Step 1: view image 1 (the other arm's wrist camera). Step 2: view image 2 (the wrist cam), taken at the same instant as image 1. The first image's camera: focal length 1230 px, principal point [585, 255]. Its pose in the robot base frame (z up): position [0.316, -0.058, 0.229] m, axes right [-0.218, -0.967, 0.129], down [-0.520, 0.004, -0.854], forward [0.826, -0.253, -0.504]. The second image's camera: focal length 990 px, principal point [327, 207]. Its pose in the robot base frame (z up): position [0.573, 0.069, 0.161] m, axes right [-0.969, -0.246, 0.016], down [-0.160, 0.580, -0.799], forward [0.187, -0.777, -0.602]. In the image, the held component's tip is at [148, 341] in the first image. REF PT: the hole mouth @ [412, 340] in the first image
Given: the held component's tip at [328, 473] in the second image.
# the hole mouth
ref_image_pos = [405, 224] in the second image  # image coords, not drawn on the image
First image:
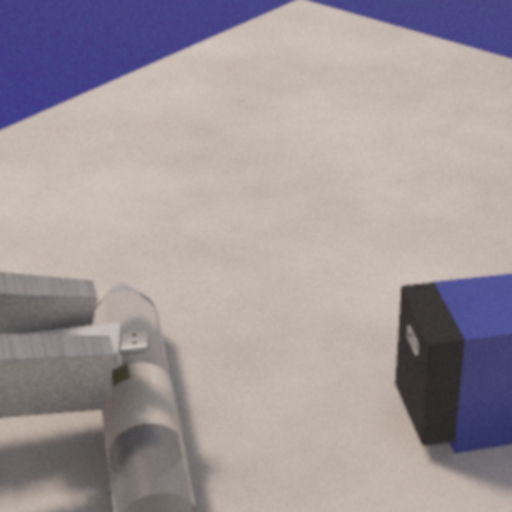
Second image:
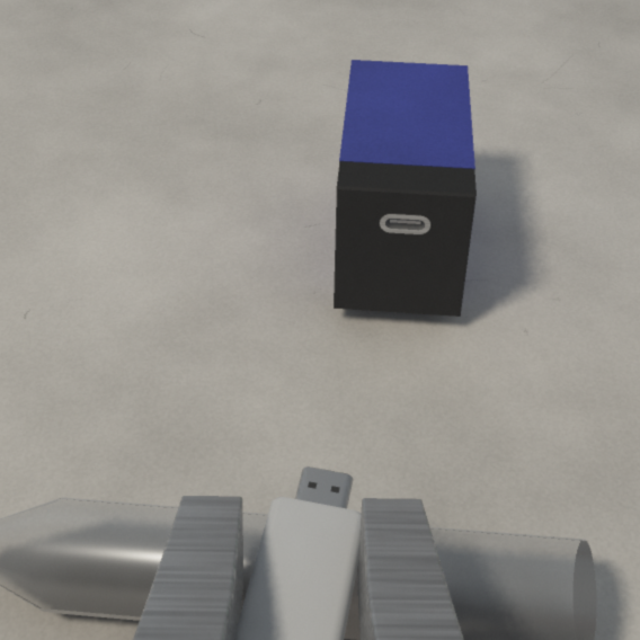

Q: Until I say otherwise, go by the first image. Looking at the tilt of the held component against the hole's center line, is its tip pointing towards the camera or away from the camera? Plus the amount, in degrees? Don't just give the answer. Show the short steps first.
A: If it were straight, the held component would be seen about 87° from end-on
It's seen about 96° from end-on
Its tail end leans 96 - 87 = 9° away from the camera, so its tip points towards the camera
Final answer: towards, 9°
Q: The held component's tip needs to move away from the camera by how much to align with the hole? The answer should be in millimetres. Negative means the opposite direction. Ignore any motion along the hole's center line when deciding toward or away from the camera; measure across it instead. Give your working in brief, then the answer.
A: The first image: tip at [148, 341], hole at [412, 340]
The second image: tip at [328, 473], hole at [405, 224]
Let g be the gap along the axis, d the offset away from the first image's camera, and s the offset downward in the first image
s ≈ -8.0 mm
In the first image it looks 68.0 mm out along the axis: 0.97 g + 0.25 d = 68.0
In the second image it looks -11.3 mm across the axis (right is positive): -0.84 d + 0.55 s = -11.3
Solving: g = 68.0 mm, d = 8.2 mm
Final answer: -8.2
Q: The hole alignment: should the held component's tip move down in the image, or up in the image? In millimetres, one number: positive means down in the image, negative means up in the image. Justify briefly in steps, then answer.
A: Tip at [148, 341], hole at [412, 340]
Gap along the axis ≈ 68.2 mm
Pushed straight in, it lands at [402, 312]
Its miss has a component of 28.7 px up in the image
Scale that way ≈ 3.57 px/mm
Offset = 28.7 / 3.57 = 8.0 mm
Final answer: 8.0
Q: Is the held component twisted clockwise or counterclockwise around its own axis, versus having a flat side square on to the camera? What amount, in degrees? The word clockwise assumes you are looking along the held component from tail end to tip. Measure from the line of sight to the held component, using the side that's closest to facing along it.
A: clockwise, 36°
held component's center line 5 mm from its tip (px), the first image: [128, 343]
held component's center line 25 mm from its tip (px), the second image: [292, 625]
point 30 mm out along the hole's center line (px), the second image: [402, 320]
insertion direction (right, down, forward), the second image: [0.08, -0.60, 0.80]
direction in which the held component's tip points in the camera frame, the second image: [0.20, -0.66, 0.72]
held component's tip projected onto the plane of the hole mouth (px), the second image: [352, 214]
